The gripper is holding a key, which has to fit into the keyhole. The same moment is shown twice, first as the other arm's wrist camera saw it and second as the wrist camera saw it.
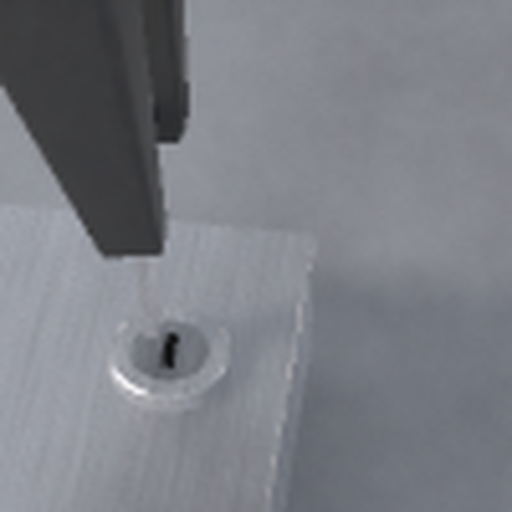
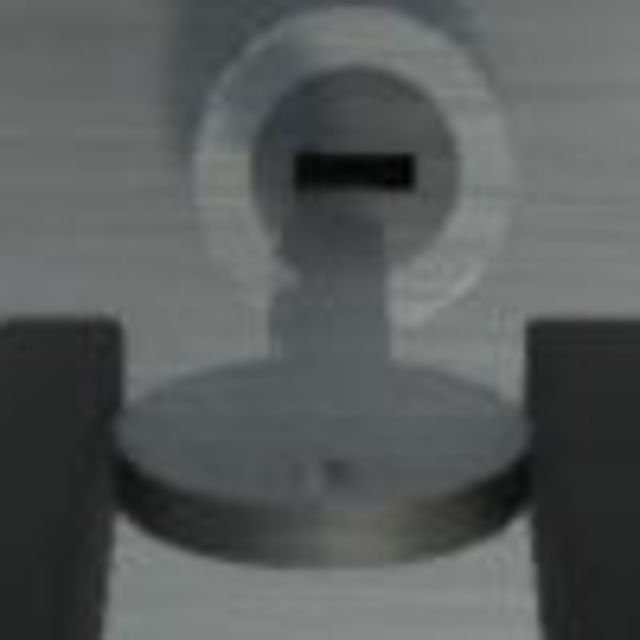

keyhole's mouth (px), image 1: (169, 350)
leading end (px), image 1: (153, 333)
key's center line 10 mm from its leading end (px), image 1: (149, 291)
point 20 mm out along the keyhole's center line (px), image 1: (165, 269)
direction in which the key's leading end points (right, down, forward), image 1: [0.06, 0.66, 0.75]
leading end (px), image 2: (324, 227)
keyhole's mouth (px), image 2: (355, 171)
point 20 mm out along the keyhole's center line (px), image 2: (369, 259)
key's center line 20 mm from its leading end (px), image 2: (323, 333)
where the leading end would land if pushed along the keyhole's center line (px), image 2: (323, 219)
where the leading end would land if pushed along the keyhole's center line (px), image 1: (153, 340)
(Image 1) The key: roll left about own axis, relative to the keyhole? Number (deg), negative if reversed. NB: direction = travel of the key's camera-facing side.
-2
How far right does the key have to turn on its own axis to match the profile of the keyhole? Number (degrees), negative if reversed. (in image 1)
-2
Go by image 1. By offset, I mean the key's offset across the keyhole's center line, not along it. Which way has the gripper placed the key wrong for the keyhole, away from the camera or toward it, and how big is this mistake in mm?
Away from the camera, 2.5 mm.
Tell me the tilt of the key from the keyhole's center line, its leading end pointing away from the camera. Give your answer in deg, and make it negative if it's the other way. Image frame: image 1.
-2
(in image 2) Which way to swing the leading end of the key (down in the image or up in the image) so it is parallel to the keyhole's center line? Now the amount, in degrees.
down, 2 degrees
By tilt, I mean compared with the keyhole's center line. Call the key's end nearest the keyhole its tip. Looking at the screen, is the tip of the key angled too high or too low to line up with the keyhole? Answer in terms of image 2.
Too high
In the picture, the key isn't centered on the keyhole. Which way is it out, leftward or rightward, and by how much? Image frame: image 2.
Leftward, 2.0 mm
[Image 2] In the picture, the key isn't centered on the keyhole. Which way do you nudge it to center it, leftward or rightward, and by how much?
Rightward, 2.0 mm
